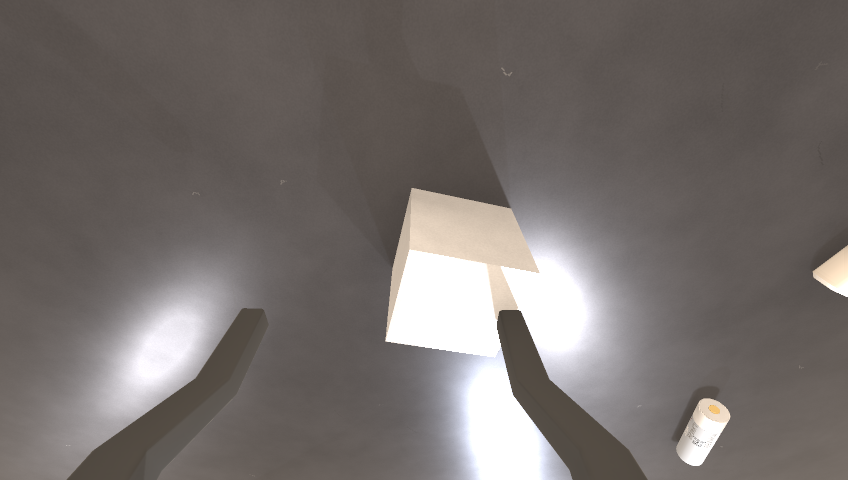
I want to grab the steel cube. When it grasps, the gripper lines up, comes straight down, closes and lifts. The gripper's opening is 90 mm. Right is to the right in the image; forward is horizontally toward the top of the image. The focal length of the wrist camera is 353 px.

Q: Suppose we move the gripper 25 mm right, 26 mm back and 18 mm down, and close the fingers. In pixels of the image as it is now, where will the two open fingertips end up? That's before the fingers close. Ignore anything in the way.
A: (348, 327) and (537, 328)

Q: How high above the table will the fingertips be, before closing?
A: 31 mm

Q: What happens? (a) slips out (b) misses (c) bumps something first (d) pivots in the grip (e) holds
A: a

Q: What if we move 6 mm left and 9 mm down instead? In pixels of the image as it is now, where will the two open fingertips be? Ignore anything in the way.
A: (258, 301) and (478, 303)

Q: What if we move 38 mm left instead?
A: (166, 318) and (399, 320)

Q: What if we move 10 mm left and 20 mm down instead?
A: (258, 284) and (465, 286)

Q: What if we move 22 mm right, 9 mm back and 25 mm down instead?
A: (337, 292) and (531, 293)

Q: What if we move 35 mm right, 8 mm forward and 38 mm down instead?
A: (366, 244) and (558, 246)

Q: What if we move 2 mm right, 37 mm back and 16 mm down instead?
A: (301, 347) and (487, 348)

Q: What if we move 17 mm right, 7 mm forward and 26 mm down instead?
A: (321, 261) and (525, 263)
